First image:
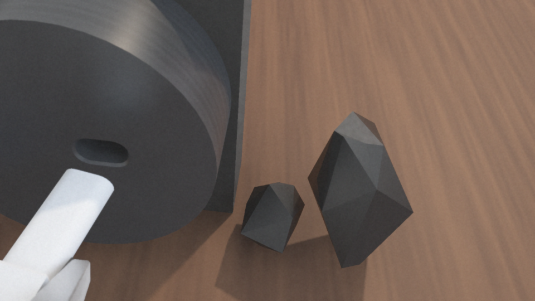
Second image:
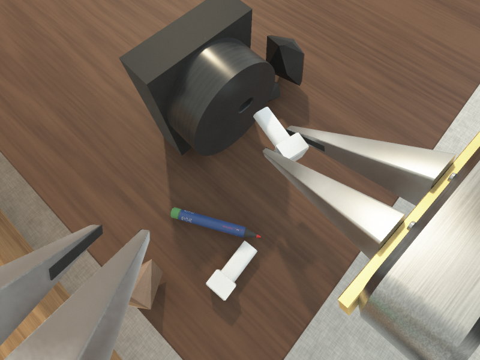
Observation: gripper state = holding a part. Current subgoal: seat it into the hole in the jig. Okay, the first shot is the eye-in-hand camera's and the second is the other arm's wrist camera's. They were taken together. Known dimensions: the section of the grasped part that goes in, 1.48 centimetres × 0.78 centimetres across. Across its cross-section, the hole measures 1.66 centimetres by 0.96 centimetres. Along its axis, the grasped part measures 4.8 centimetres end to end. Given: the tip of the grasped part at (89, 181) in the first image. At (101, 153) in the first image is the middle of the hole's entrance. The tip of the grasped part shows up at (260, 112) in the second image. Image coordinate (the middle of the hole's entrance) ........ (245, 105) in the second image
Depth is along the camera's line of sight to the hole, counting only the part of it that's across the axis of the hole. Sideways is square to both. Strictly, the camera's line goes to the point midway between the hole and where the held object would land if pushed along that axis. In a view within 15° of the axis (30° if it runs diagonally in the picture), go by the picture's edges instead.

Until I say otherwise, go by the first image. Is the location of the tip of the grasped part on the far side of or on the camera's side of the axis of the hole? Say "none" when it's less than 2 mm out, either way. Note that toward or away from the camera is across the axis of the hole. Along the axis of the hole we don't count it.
camera's side
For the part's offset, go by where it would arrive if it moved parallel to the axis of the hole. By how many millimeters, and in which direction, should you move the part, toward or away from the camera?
4.6 mm away from the camera
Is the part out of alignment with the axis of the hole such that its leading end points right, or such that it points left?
right
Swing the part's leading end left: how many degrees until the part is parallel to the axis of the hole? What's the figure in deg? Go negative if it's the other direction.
8
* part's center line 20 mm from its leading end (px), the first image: (51, 238)
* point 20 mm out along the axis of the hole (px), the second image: (262, 119)
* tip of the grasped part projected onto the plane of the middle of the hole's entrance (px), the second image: (247, 100)
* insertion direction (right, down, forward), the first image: [0.08, -0.69, 0.72]
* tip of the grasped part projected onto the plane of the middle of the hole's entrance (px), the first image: (105, 144)
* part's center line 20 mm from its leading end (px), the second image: (274, 130)
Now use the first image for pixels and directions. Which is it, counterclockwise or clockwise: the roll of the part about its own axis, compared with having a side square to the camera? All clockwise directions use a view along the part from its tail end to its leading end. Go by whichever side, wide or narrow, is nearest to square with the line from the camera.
counterclockwise
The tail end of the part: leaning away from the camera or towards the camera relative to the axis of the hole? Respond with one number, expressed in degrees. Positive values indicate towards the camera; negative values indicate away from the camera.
-9
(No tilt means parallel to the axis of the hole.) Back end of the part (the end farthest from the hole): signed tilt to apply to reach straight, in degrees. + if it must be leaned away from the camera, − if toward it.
-9°
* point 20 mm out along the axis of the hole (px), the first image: (79, 202)
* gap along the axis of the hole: 15.3 mm
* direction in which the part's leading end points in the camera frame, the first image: [0.28, -0.71, 0.65]
